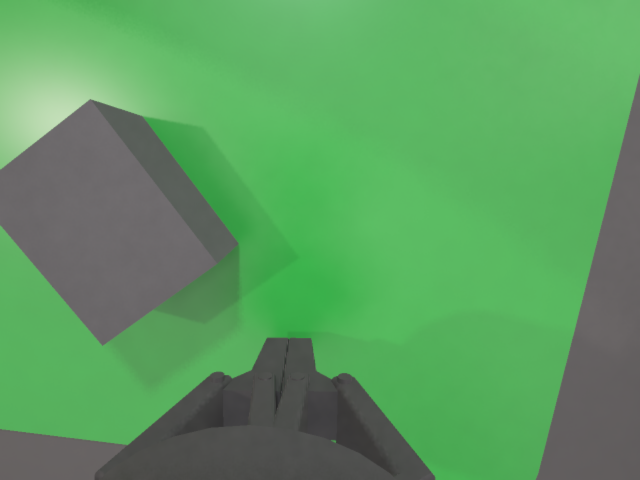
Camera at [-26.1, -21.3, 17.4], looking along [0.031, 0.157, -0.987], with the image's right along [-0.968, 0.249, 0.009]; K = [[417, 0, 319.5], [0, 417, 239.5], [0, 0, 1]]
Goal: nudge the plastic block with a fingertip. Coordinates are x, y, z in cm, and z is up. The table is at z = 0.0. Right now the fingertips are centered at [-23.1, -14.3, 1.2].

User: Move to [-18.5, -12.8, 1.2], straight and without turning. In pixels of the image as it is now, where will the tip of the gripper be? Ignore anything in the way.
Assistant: [191, 415]

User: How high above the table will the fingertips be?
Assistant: 1.2 cm

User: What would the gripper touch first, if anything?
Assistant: Nothing
